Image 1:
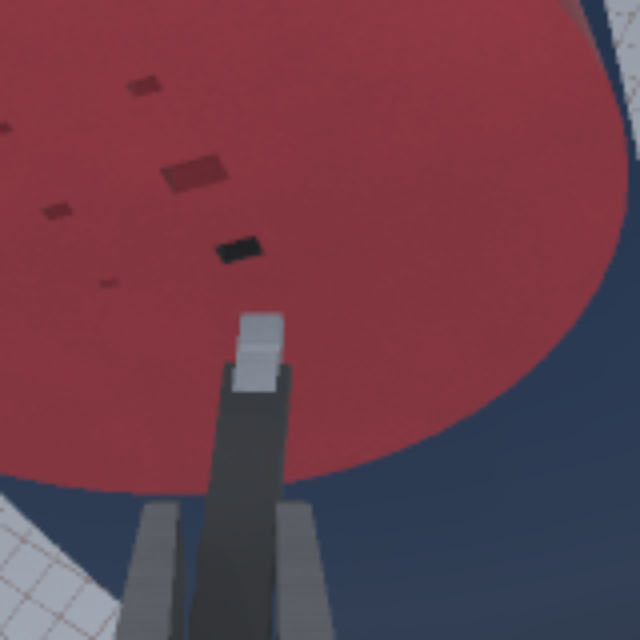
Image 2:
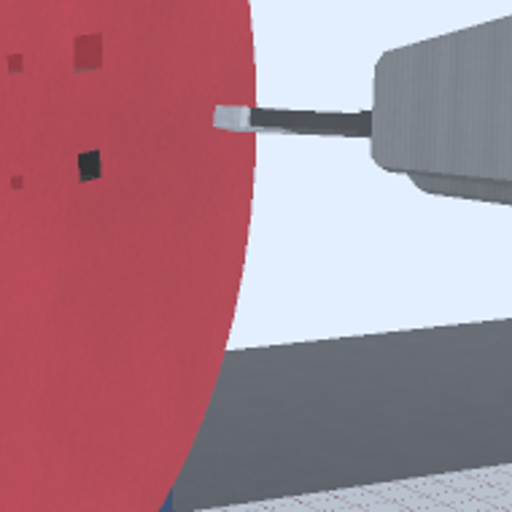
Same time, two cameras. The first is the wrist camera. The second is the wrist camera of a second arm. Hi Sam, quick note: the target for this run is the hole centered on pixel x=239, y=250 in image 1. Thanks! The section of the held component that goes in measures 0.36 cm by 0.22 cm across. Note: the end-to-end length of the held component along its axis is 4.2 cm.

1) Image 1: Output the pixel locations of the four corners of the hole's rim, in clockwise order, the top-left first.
(215, 247), (254, 237), (263, 253), (224, 263)
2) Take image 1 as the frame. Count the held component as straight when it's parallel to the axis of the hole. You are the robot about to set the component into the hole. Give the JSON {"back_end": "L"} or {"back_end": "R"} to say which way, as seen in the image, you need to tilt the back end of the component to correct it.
{"back_end": "R"}
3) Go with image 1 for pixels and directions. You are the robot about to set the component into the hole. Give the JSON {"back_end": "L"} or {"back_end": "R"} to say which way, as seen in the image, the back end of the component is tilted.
{"back_end": "L"}
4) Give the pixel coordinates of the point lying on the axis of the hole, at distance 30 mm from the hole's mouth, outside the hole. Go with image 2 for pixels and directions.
(353, 180)
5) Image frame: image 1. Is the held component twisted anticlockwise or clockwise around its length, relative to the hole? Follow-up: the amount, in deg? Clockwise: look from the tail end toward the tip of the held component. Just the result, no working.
14° clockwise
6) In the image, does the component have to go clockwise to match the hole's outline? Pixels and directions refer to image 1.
No.
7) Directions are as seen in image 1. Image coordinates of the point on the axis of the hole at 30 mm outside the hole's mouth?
(249, 516)
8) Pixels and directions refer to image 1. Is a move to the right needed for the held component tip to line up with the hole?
no
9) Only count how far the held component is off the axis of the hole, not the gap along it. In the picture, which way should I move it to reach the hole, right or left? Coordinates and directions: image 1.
left
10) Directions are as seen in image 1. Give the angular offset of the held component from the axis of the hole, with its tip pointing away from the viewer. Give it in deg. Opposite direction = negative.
-2
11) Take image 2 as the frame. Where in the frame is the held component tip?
(223, 118)
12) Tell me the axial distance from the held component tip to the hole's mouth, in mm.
13.6
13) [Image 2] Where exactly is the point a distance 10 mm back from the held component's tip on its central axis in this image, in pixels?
(305, 122)
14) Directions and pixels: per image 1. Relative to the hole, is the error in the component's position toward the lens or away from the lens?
Toward the lens
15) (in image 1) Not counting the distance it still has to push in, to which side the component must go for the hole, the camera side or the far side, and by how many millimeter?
To the far side, 6.1 mm.
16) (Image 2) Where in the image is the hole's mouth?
(89, 165)
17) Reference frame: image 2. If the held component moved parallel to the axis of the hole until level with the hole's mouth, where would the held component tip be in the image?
(107, 113)
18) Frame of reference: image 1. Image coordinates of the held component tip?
(263, 321)
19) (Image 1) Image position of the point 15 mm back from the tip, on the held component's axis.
(247, 468)
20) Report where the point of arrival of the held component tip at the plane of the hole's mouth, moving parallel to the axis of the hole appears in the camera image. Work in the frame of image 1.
(257, 208)
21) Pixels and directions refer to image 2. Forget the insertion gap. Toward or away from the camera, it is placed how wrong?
Too far away from the camera
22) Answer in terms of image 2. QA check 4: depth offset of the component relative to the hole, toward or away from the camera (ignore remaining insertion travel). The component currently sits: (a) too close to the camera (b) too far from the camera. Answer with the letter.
b
